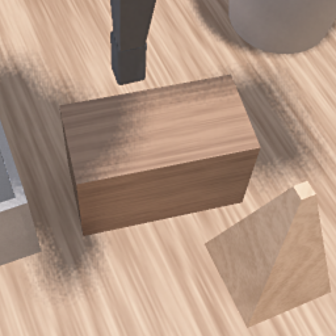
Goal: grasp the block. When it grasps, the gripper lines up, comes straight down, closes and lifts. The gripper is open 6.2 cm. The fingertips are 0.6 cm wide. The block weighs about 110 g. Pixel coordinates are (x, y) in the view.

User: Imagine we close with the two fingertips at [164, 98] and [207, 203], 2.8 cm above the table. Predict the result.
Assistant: It's held firmly, and lifts cleanly.
